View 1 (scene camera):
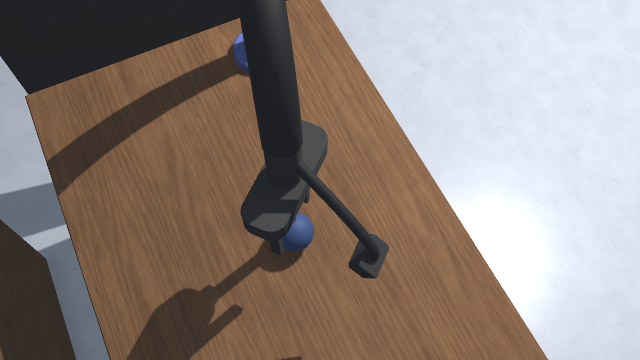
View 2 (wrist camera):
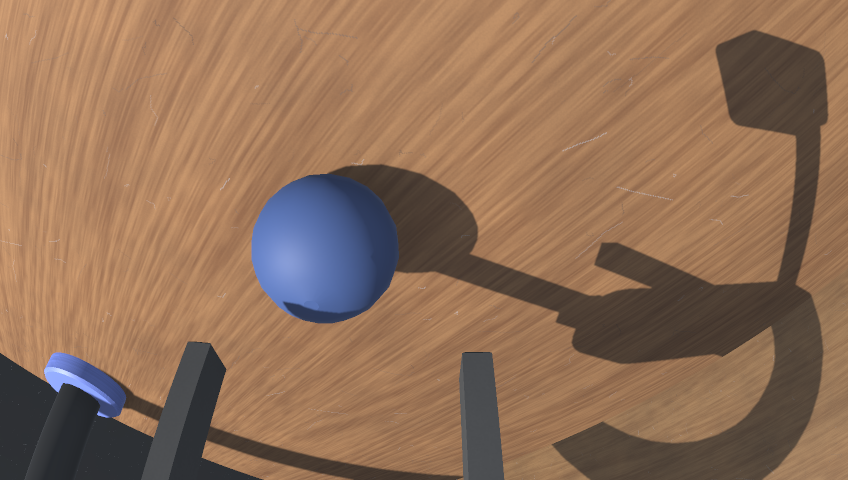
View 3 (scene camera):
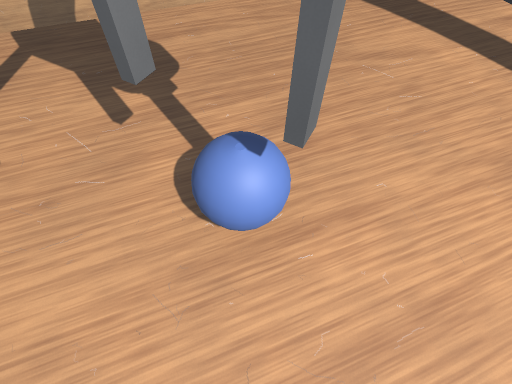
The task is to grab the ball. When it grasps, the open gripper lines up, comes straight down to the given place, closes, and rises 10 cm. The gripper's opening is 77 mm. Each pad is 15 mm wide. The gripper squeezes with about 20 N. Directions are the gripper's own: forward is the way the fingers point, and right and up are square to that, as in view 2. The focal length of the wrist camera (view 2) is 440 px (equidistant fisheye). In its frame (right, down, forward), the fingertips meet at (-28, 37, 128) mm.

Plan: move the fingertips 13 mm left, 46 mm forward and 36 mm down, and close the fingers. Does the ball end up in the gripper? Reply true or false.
false
